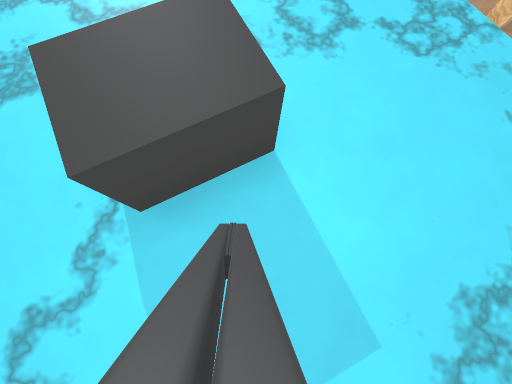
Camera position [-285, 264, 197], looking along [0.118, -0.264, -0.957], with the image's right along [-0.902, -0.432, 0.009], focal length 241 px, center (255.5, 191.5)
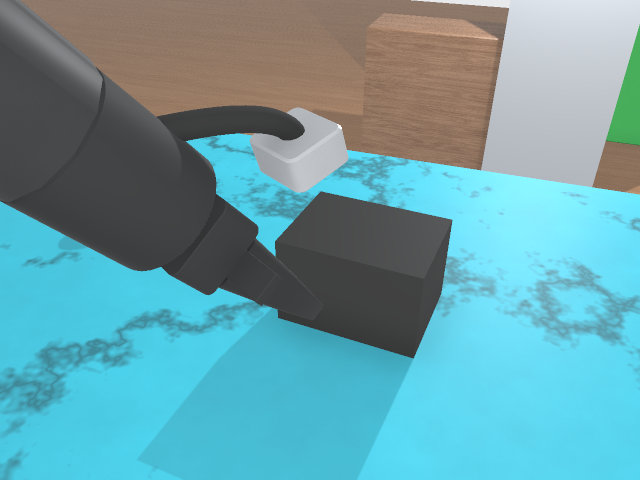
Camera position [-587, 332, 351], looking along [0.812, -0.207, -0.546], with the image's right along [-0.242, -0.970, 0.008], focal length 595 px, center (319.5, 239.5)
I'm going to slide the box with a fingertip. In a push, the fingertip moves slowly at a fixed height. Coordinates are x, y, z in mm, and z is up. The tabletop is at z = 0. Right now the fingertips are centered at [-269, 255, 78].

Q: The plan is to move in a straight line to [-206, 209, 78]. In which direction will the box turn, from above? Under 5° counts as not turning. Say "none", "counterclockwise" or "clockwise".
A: none

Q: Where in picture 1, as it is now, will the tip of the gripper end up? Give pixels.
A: [171, 111]

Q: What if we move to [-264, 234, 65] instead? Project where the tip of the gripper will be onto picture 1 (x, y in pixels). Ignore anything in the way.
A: [243, 198]

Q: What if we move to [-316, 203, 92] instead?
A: [369, 172]

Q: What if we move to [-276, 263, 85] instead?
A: [236, 252]
